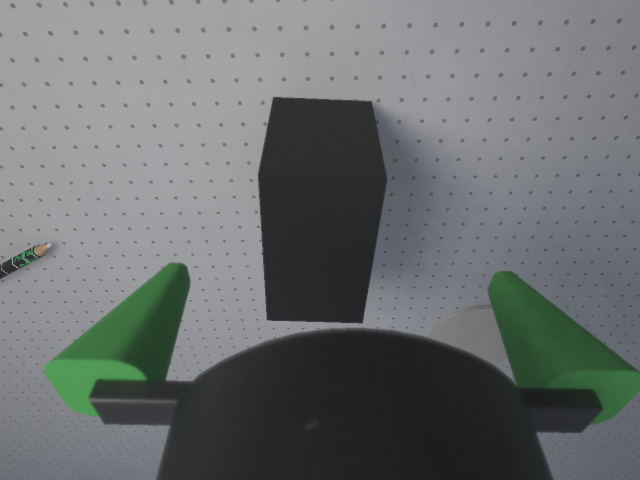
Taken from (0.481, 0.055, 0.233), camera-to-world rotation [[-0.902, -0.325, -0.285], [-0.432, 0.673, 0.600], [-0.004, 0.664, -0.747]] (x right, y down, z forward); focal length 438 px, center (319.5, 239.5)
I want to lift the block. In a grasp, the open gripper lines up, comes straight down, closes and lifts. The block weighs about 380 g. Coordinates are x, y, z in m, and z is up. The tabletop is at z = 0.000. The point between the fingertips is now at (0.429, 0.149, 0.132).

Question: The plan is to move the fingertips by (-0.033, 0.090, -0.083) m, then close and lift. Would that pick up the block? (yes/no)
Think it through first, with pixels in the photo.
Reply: Open fingertips: (234, 285) and (397, 289)
Their height above the table: 0.050 m
Way in: clear.
The fingers overlap it by 0.028 m from their tips.
Width at the pads: 0.054 m
Once gripped, the pads press on it head-on.
Weight: about 380 g
Center of mass: (318, 212), 0.049 m horizontally from the middle of where it's gripped
The pads can hold that.
Answer: yes
